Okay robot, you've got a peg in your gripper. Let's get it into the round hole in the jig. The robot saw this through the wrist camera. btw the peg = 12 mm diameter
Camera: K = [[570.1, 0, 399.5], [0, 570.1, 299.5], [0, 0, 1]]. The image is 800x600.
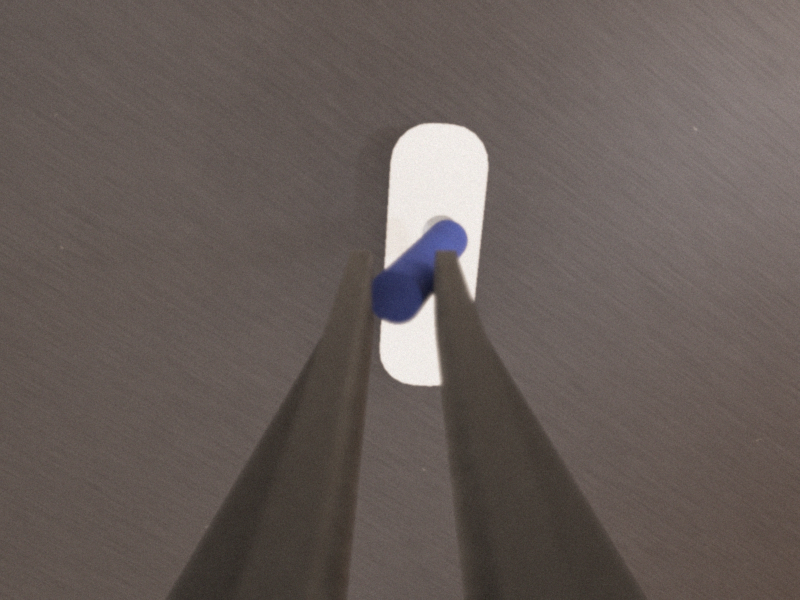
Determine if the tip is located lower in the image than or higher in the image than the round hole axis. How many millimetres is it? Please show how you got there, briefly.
Tip at (447, 239), round hole at (440, 234)
Gap along the axis ≈ 17.9 mm
Pushed straight in, it lands at (443, 230)
Its miss has a component of 3.9 px up in the image
Scale that way ≈ 3.09 px/mm
Offset = 3.9 / 3.09 = 1.3 mm
Answer: 1.3 mm higher
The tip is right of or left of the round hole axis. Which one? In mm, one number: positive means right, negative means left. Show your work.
Tip at (447, 239), round hole at (440, 234)
Gap along the axis ≈ 17.9 mm
Pushed straight in, it lands at (443, 230)
Its miss has a component of 2.8 px right
Scale that way ≈ 3.11 px/mm
Offset = 2.8 / 3.11 = 0.9 mm
Answer: 0.9
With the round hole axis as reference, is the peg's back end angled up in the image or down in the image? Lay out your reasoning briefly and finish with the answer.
Tip at (447, 239)
50 mm back along its center line: (396, 296)
If it were straight, that would be at (466, 281)
The difference has a component of 17.6 px down in the image
At about 4.61 px/mm, that's 17.6 / 4.61 = 3.8 mm
Its back end leans asin(3.8 / 50) = 4° that way, so its tip points up in the image
Answer: down
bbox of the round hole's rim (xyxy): [421, 214, 460, 253]
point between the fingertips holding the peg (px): (403, 281)
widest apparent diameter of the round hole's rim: 39 px
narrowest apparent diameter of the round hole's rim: 38 px
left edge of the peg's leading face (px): (427, 238)
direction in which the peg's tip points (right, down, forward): [0.29, -0.33, 0.90]
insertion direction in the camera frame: [0.00, -0.27, 0.96]
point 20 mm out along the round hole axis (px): (445, 245)
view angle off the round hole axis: 10°
